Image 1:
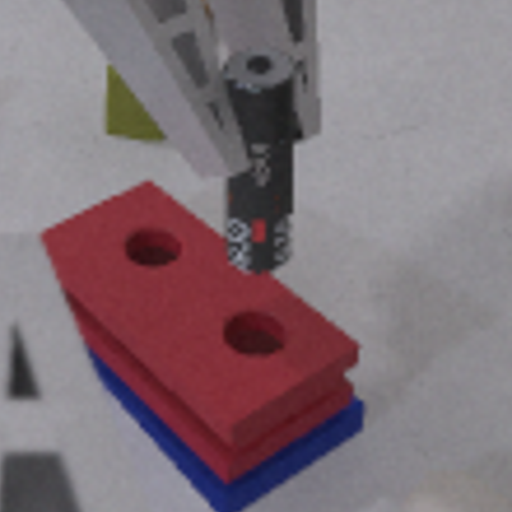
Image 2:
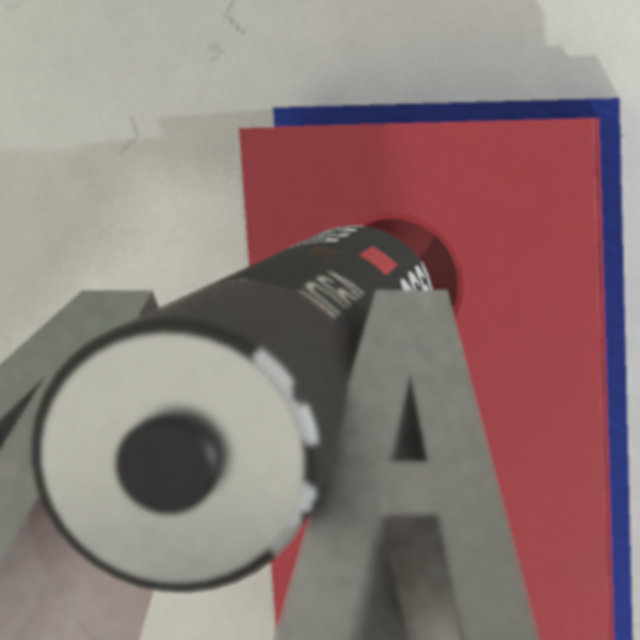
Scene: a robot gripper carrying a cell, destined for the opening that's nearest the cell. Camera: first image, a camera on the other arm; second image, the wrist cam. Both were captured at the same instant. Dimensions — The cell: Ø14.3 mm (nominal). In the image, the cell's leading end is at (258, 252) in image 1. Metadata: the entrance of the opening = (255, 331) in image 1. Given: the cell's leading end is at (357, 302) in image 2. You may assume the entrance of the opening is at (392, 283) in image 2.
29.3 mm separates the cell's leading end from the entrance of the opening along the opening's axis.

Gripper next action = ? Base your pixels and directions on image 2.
Tilt the cell's back end 4° left, pivoting on its tip. Move the cell 3.1 mm left and 2.4 mm down in the image. Then slide it straight in.
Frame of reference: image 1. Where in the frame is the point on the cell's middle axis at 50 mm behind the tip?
(259, 67)
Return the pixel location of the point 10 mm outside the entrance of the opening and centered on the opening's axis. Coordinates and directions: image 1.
(257, 302)
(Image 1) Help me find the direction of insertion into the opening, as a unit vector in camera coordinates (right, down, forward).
[0.04, 0.76, 0.65]
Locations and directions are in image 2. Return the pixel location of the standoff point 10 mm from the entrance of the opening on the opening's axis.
(372, 296)
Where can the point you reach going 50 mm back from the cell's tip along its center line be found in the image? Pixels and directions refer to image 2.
(173, 460)
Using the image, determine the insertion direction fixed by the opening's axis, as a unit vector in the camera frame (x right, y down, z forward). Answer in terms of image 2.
[0.02, -0.15, 0.99]
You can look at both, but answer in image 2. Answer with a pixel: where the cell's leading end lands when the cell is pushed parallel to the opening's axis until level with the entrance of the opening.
(418, 263)
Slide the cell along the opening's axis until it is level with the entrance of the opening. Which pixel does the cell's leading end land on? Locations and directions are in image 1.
(252, 343)
